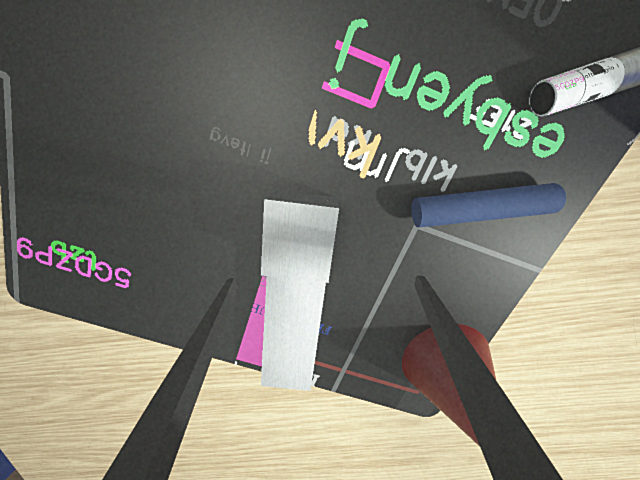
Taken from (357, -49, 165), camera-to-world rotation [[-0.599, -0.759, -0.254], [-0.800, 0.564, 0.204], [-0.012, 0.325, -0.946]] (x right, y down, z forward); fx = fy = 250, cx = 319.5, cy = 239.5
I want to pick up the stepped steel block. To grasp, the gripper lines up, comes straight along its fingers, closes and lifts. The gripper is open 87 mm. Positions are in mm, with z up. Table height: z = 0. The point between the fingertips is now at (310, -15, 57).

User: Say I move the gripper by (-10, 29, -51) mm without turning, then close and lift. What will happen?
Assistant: It's held firmly, and lifts cleanly.
